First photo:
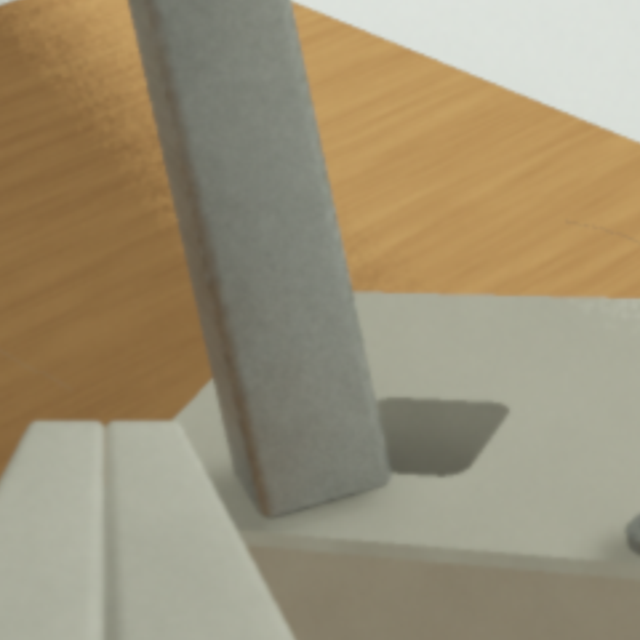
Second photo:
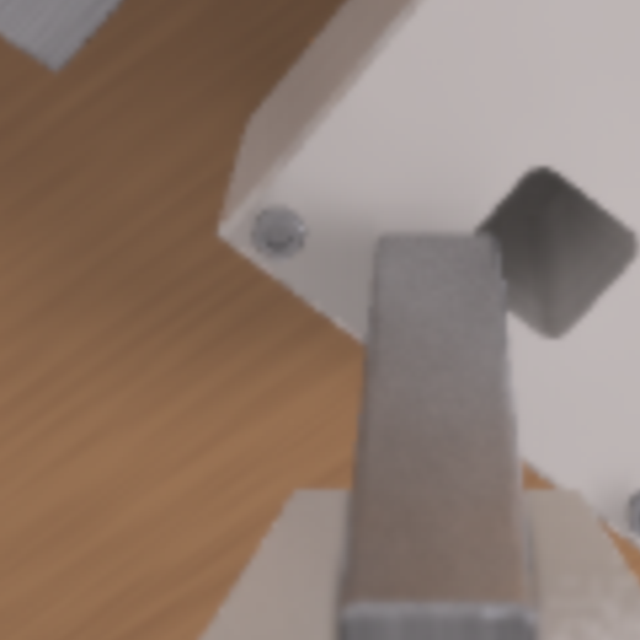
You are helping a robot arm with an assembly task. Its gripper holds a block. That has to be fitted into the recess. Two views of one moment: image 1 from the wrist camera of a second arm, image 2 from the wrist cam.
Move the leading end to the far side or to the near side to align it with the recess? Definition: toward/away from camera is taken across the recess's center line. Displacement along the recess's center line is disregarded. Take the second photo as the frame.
near side
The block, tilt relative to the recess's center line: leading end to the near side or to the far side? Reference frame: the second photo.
far side
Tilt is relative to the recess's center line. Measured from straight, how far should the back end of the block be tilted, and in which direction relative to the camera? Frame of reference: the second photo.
3°, away from the camera
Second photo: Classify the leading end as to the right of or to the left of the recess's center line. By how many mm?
13.8 mm left
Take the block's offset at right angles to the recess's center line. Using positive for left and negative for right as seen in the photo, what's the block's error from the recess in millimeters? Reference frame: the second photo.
+13.8 mm
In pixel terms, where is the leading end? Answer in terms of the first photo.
[312, 478]
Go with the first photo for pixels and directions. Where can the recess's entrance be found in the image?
[416, 435]
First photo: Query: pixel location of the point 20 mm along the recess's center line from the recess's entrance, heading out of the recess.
[386, 270]
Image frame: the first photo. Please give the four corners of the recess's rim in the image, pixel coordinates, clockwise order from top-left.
[374, 396], [516, 403], [462, 478], [314, 468]
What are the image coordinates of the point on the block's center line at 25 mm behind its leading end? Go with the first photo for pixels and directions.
[265, 265]
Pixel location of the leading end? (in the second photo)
[437, 290]
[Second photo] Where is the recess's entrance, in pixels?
[547, 253]
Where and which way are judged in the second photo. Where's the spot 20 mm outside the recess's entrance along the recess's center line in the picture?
[560, 322]
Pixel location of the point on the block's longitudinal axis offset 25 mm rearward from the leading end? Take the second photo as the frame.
[437, 372]
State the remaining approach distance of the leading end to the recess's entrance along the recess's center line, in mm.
0.5 mm
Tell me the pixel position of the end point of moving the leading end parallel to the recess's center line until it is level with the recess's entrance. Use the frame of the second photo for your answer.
[437, 288]
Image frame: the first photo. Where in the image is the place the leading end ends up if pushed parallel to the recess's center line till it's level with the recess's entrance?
[313, 483]
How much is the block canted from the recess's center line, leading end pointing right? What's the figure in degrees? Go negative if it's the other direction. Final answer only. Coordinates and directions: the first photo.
1
